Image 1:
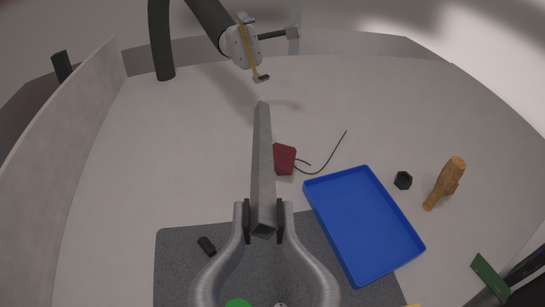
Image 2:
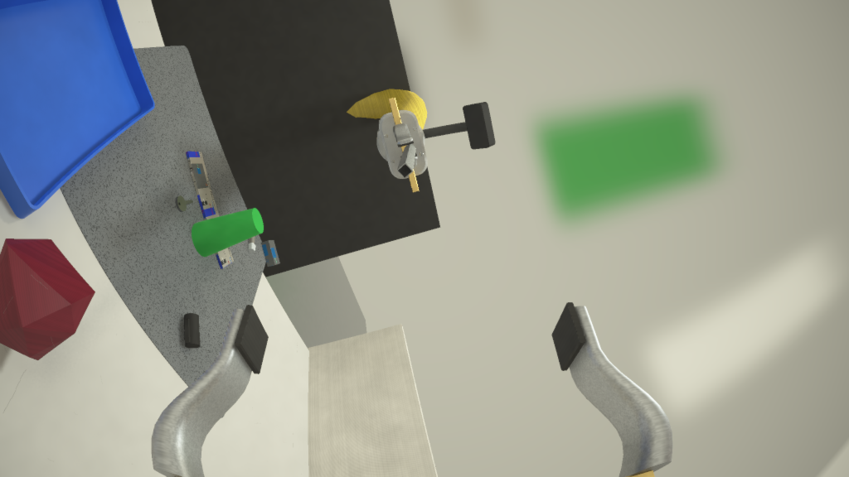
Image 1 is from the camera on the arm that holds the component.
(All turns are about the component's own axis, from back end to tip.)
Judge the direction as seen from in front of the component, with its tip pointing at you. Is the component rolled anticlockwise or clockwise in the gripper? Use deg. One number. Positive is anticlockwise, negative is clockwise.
28
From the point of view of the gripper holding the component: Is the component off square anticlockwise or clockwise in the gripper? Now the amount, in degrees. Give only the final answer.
28° clockwise
